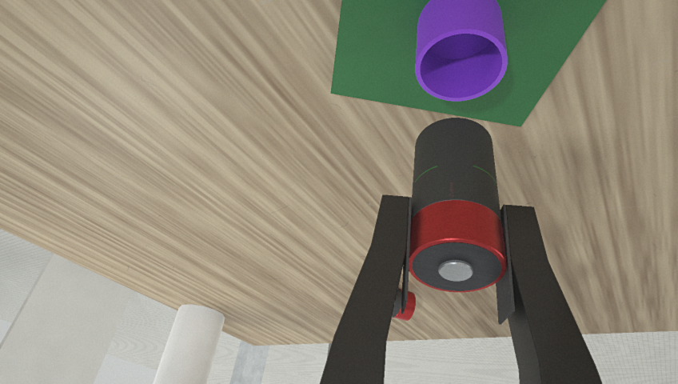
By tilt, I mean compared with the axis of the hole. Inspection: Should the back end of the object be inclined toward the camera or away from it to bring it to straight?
The back end should be inclined 7.9° away from the camera.
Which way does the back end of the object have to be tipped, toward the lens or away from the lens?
Away from the lens
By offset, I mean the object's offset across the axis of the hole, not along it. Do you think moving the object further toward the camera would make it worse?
No
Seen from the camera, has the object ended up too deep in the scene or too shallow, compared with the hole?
Too deep
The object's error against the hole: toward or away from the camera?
Away
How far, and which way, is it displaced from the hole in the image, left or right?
3.1 mm left
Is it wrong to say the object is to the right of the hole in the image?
Yes
